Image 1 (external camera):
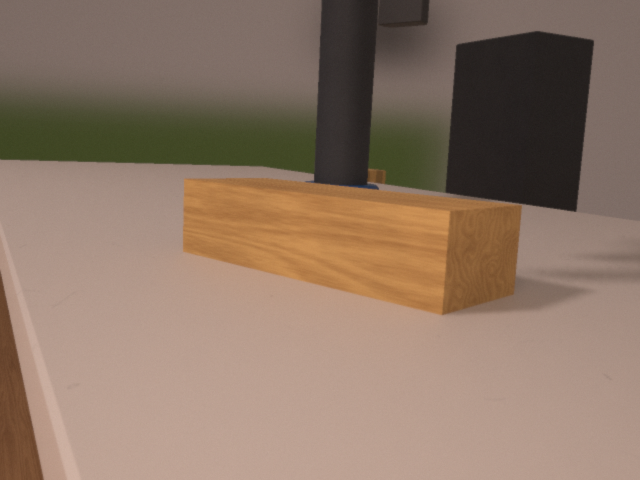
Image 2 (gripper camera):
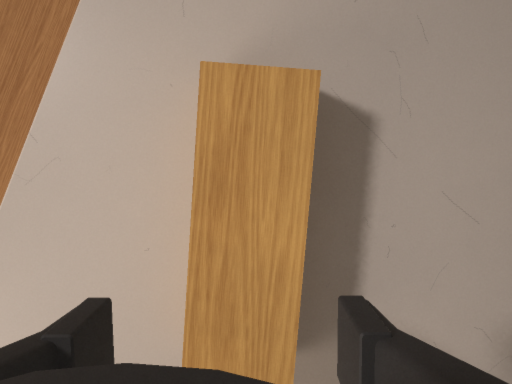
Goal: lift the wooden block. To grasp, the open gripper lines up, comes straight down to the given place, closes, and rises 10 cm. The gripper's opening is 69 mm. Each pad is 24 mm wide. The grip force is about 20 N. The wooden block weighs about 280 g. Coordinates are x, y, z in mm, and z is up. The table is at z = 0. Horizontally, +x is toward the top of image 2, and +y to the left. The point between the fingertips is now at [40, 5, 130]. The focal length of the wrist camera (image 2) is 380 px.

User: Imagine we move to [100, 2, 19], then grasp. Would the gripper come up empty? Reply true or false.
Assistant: true

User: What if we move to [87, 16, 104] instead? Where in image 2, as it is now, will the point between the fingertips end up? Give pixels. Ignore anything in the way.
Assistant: [202, 181]

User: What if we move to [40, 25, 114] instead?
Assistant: [172, 315]

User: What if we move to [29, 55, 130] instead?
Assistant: [67, 371]

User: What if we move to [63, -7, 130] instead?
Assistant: [265, 264]

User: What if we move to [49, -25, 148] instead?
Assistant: [335, 336]
